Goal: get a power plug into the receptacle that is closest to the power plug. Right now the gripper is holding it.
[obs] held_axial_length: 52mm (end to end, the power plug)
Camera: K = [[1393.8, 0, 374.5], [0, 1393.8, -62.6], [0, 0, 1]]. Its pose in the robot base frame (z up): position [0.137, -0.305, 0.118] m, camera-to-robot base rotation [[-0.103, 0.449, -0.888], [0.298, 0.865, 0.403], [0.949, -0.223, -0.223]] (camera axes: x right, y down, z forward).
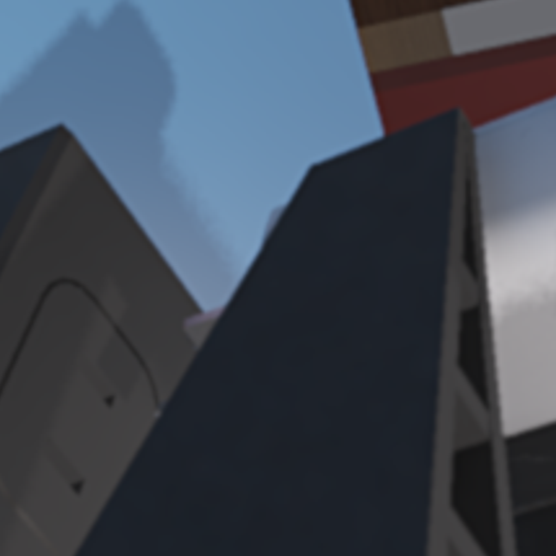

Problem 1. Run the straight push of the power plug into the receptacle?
Yes. It's lined up and straight, so push it straight in.
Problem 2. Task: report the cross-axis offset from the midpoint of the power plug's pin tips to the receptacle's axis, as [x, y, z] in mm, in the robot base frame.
[0.3, -0.2, 0.0]
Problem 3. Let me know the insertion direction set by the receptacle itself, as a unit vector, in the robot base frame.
[0.00, 0.19, -0.98]
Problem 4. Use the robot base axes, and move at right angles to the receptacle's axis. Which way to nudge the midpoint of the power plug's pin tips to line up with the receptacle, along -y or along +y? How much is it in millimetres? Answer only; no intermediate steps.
0 mm
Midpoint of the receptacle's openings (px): (80, 421)
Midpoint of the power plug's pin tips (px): (183, 385)
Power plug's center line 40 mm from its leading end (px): (512, 269)
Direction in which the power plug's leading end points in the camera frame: [-0.87, 0.39, 0.30]
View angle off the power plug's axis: 59.2°
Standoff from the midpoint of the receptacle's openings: 14 mm
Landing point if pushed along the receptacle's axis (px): (82, 420)
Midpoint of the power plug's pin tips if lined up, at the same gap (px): (182, 386)
